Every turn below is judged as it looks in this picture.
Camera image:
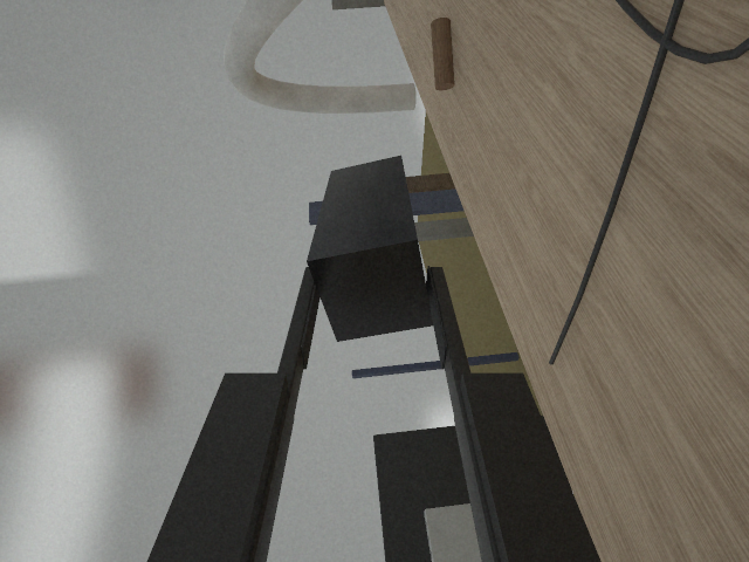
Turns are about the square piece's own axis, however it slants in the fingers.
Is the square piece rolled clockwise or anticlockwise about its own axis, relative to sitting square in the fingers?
Anticlockwise
